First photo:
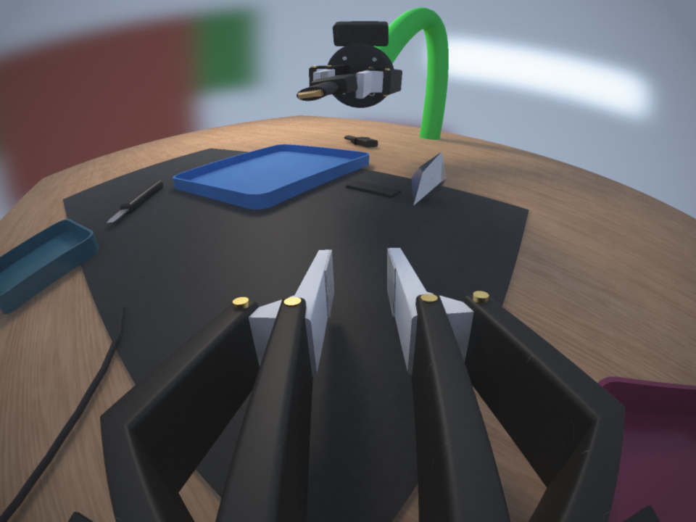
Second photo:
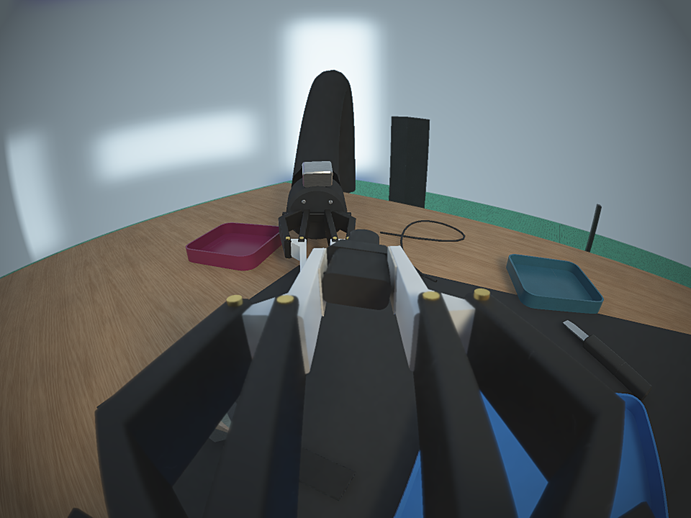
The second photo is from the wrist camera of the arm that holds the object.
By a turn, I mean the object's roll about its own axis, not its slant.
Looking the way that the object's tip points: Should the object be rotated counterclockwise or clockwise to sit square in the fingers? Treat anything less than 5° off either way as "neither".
Counterclockwise

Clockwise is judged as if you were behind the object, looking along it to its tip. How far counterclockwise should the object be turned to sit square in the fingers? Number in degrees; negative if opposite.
9

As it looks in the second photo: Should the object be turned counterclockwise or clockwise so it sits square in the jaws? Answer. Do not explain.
Counterclockwise

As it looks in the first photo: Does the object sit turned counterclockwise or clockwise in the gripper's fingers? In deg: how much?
Counterclockwise, 9°
